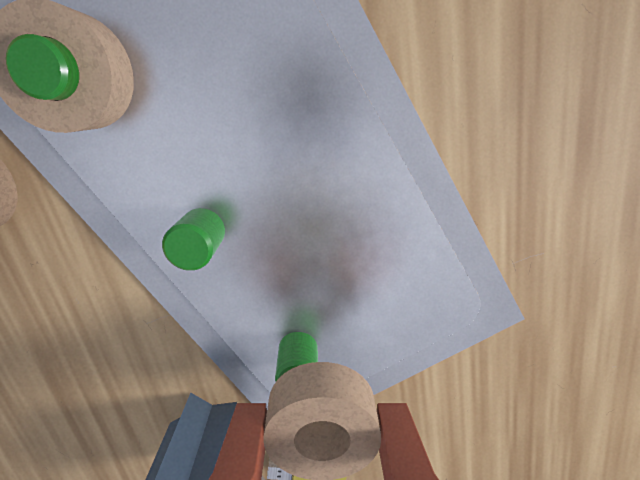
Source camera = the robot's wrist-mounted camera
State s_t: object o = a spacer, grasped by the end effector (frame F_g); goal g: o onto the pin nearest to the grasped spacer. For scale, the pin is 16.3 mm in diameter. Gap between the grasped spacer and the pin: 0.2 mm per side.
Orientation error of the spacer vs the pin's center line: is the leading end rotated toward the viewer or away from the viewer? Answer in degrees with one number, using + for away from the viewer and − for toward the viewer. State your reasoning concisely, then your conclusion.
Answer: If it were straight, the spacer would be seen about 44° from end-on
It's seen about 47° from end-on
Its back end leans 47 - 44 = 3° away from the viewer, so its leading end points toward the viewer
Answer: -3

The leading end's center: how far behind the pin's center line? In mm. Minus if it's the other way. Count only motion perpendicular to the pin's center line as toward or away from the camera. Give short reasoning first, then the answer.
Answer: Leading end at (321, 402), pin at (296, 380)
Gap along the axis ≈ 14.1 mm
Pushed straight on, it lands at (320, 373)
Its miss has a component of 7.5 px toward the viewer
Scale that way ≈ 2.18 px/mm
Offset = 7.5 / 2.18 = 3.4 mm
Answer: -3.4
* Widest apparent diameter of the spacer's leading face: 105 px
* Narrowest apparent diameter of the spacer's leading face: 78 px
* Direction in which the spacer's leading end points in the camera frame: [0.00, -0.39, 0.92]
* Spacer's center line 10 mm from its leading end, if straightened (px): (322, 427)
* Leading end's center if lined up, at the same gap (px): (295, 410)
